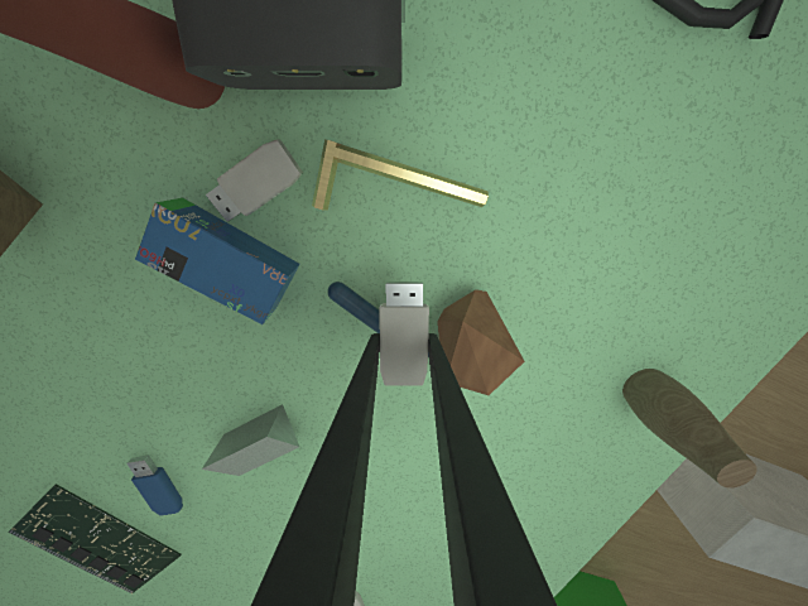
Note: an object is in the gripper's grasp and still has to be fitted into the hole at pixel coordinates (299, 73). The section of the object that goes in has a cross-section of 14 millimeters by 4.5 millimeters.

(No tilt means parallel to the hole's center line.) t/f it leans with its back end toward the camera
true
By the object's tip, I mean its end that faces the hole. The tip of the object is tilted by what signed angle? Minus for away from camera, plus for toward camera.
-9°
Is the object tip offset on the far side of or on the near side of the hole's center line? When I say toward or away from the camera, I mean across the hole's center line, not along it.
Near side
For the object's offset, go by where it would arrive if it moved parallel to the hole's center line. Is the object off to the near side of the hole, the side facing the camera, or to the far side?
near
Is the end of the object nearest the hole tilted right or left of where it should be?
right
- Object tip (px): (404, 282)
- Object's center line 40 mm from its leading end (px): (403, 378)
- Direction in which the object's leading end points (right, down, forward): [0.01, -0.97, -0.23]
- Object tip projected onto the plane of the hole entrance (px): (404, 68)
